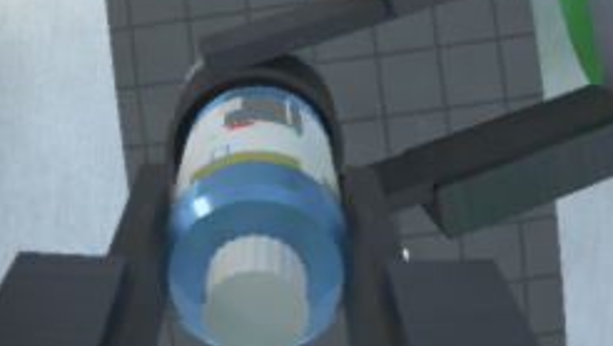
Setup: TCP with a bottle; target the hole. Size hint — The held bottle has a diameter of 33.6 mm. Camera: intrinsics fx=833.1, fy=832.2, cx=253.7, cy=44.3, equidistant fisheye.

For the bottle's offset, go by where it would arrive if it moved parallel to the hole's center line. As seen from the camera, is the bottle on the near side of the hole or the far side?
near
